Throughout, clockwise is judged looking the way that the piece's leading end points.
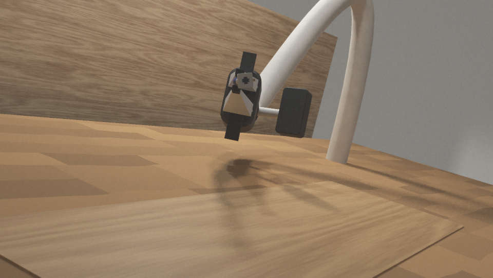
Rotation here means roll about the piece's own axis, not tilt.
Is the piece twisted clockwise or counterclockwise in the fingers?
clockwise
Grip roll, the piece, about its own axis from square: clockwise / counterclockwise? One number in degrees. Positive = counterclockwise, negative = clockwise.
-18
